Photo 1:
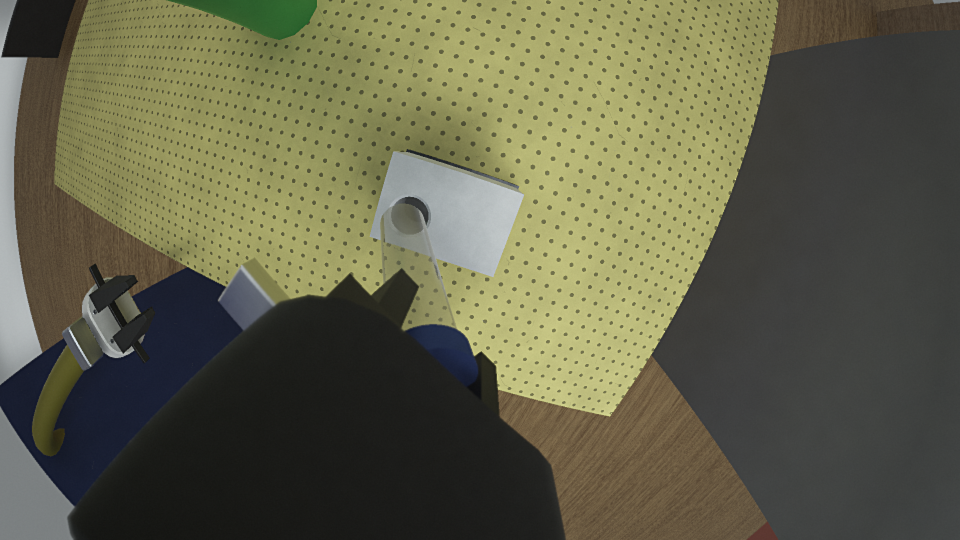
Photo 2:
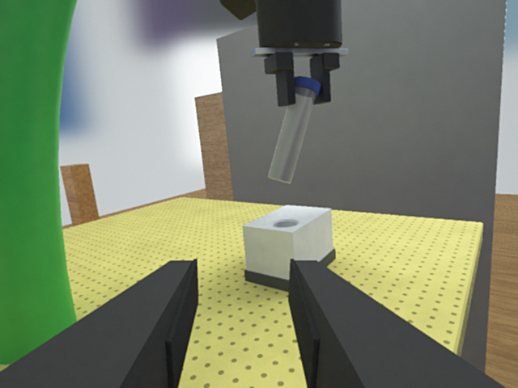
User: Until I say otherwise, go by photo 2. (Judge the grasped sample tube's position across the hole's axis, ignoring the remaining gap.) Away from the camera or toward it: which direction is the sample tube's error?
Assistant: Away from the camera.
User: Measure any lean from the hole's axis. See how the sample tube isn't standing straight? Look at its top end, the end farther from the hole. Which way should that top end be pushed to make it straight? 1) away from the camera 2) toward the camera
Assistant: 2
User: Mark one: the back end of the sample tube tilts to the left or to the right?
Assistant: right
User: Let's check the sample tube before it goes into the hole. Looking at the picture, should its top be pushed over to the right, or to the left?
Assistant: Left
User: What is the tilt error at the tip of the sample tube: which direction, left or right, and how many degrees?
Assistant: Left, 20°
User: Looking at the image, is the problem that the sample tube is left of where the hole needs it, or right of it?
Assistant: It's left of it.
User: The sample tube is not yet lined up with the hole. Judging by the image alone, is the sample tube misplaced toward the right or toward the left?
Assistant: Toward the left
